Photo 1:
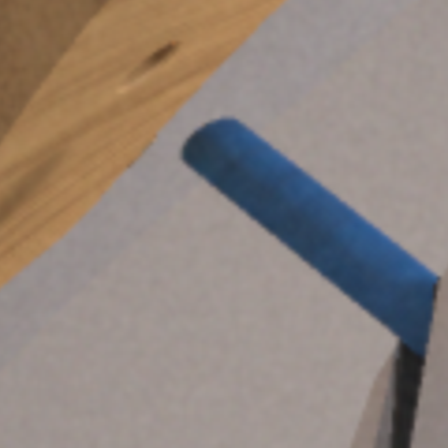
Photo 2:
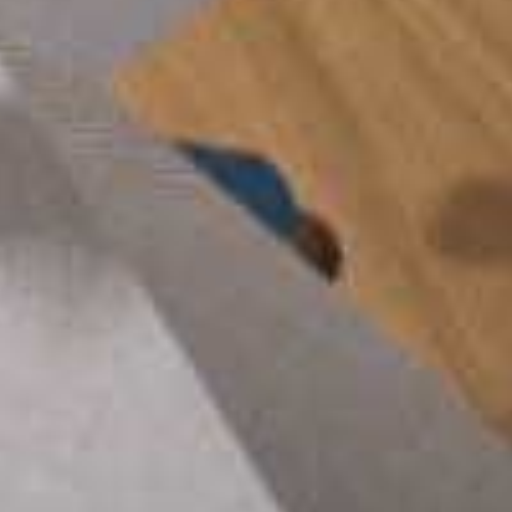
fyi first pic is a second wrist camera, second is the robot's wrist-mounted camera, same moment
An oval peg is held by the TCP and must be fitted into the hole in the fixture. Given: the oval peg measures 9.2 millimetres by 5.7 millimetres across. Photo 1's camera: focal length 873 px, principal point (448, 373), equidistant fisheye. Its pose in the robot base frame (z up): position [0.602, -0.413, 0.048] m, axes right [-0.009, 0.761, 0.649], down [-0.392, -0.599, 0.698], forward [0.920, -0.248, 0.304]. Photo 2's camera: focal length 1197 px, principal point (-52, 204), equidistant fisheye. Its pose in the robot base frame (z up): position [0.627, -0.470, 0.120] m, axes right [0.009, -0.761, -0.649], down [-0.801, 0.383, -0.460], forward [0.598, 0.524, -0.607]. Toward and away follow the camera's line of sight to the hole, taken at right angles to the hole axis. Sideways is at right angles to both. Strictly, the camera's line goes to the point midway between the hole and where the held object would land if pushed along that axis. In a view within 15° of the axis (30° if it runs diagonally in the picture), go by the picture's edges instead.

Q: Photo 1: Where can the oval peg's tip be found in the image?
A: (208, 138)
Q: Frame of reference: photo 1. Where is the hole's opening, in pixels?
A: (149, 66)
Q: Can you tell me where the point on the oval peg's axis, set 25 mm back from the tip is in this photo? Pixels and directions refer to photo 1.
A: (396, 288)
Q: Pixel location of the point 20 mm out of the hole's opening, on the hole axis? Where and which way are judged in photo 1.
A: (281, 208)
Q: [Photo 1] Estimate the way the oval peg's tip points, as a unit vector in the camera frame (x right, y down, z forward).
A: [-0.77, -0.63, 0.10]
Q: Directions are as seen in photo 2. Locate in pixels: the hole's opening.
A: (306, 249)
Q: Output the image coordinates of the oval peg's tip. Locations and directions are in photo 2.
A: (264, 195)
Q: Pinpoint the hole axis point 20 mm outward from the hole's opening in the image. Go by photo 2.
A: (197, 141)
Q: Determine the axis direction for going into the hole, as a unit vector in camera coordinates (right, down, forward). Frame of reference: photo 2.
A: [0.65, 0.46, 0.61]
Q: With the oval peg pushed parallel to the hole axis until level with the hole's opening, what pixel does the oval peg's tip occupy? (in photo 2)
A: (312, 244)
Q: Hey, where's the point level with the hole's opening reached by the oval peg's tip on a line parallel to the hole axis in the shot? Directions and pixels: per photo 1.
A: (145, 71)
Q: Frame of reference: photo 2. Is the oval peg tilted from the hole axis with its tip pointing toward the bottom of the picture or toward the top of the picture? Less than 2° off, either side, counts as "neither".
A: up
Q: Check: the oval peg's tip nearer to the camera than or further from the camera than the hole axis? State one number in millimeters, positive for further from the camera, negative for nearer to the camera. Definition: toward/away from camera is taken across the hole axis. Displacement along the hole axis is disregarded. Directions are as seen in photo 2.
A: -0.1
